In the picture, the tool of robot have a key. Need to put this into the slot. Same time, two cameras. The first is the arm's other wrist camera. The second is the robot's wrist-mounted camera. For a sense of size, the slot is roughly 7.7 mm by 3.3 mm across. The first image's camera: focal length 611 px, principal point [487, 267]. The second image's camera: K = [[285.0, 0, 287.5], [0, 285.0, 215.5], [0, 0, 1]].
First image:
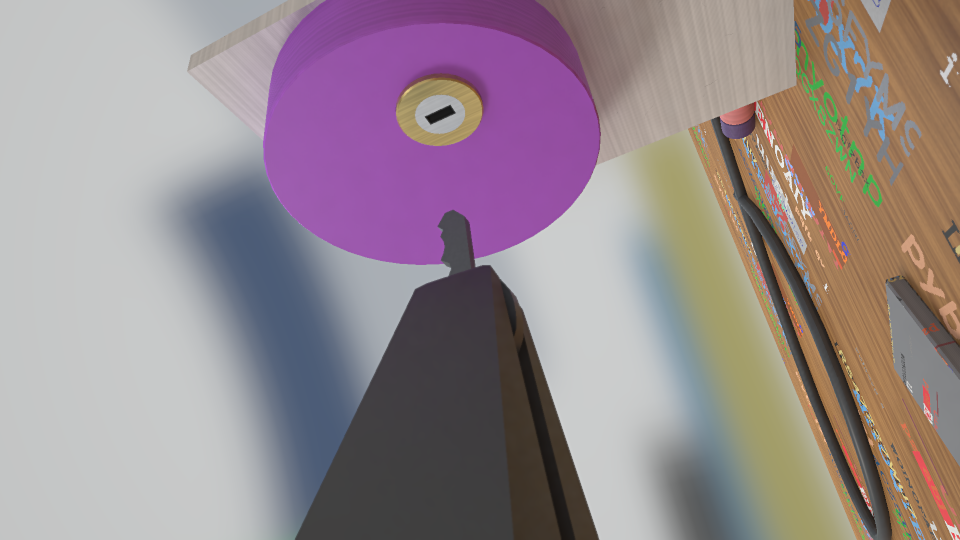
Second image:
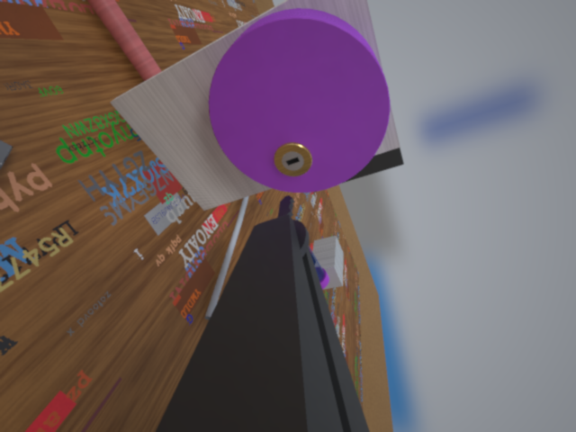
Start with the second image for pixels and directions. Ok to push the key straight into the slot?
Yes. It's lined up and straight, so push it straight in.
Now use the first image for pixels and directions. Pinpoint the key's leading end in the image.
[451, 214]
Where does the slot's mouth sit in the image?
[440, 114]
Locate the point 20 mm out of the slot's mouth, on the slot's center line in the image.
[447, 170]
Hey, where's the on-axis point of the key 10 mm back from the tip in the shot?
[455, 249]
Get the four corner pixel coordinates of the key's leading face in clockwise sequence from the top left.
[444, 212], [453, 209], [458, 216], [450, 219]
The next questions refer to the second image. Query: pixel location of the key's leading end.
[288, 197]
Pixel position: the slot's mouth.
[292, 161]
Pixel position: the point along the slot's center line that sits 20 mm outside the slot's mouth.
[290, 181]
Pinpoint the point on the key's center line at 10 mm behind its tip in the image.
[286, 211]
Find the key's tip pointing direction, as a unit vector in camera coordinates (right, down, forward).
[0.08, -0.69, 0.72]
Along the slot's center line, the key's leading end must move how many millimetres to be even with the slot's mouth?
34 mm
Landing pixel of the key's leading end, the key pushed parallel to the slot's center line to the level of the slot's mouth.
[293, 161]
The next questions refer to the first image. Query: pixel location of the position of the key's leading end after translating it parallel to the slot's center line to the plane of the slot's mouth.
[439, 115]
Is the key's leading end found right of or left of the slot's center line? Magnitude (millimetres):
0 mm
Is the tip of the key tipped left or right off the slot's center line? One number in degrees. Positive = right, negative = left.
0
